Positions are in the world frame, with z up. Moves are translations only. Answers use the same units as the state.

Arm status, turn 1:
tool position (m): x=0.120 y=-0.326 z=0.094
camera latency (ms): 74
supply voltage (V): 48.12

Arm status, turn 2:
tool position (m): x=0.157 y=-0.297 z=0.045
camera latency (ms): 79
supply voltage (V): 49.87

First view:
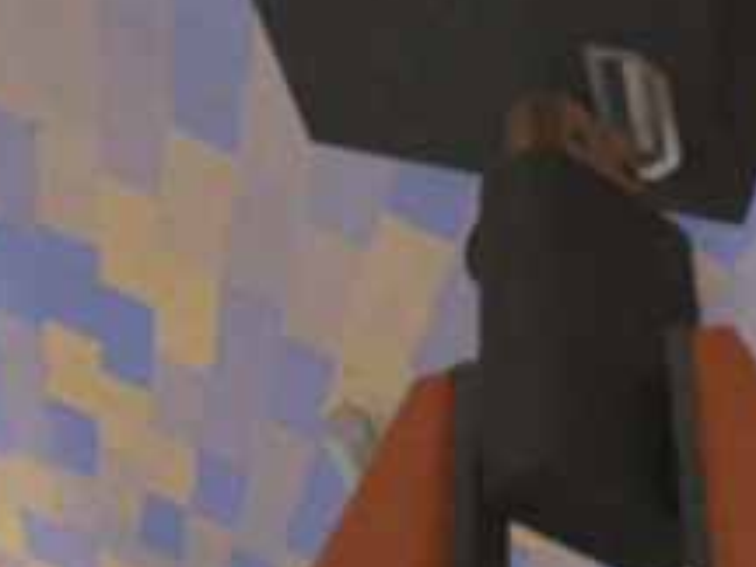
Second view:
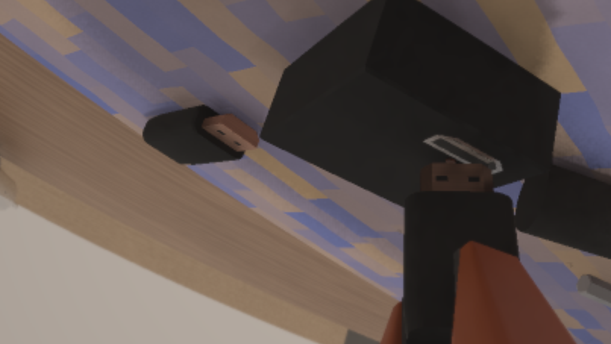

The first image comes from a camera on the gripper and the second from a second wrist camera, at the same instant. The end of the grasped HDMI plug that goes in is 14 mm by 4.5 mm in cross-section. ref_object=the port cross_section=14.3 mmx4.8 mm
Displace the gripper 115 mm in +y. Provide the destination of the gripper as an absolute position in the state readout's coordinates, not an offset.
x=0.157 y=-0.182 z=0.045
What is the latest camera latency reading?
79 ms
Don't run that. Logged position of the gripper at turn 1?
x=0.120 y=-0.326 z=0.094
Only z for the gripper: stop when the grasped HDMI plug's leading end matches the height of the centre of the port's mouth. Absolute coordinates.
x=0.157 y=-0.297 z=0.043
